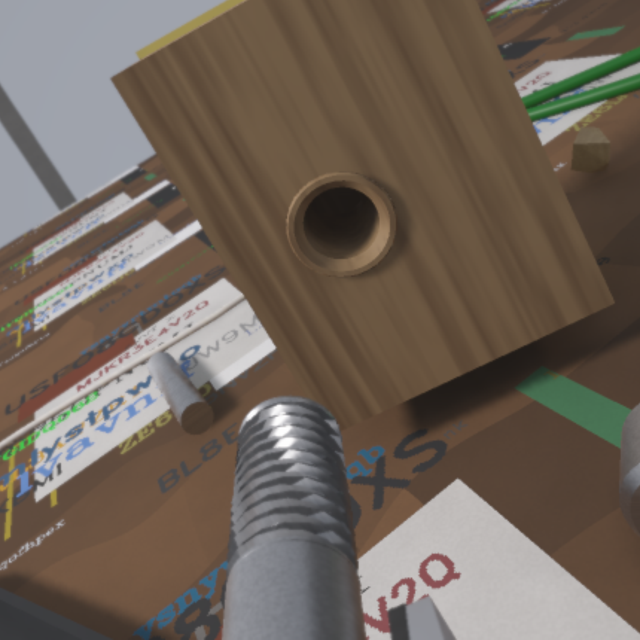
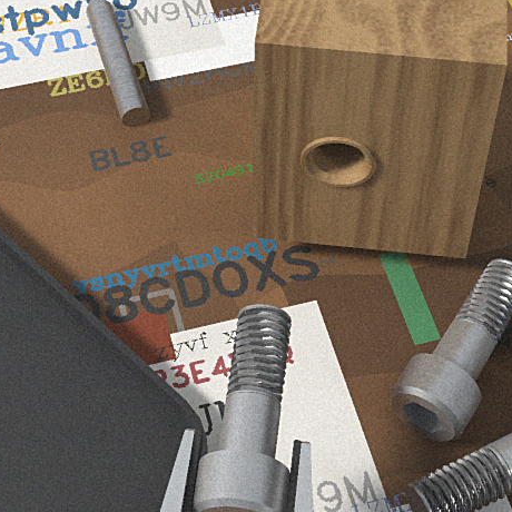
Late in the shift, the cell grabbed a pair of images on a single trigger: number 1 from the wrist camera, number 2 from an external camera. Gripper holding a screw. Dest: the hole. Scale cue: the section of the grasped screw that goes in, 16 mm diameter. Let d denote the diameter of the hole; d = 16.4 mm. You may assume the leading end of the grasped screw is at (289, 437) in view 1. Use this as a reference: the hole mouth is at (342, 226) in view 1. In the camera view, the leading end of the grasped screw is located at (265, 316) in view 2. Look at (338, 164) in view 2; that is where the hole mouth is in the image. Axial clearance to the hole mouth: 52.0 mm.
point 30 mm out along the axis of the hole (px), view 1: (352, 284)
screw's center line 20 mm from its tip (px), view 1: (291, 540)
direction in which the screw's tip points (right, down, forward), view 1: [-0.02, -0.34, 0.94]
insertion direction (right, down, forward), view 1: [0.00, -0.29, 0.96]
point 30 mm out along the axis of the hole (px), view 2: (330, 243)
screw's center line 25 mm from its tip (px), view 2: (254, 395)
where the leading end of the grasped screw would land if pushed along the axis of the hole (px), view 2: (283, 175)
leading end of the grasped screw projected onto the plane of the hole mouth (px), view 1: (290, 292)

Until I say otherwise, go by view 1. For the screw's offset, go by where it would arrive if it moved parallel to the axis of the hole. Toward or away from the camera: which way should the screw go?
Toward the camera

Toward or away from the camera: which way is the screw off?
Away from the camera

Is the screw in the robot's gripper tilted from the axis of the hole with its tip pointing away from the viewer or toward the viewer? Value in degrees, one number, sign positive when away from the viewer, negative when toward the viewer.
-3

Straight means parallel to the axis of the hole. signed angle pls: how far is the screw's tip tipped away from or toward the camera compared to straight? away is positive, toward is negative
-3°

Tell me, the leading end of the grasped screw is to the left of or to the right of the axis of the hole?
left

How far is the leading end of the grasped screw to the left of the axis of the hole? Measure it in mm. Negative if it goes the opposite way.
+12.0

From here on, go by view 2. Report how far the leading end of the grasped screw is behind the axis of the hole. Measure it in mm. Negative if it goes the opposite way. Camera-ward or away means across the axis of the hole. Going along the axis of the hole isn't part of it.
+8.6
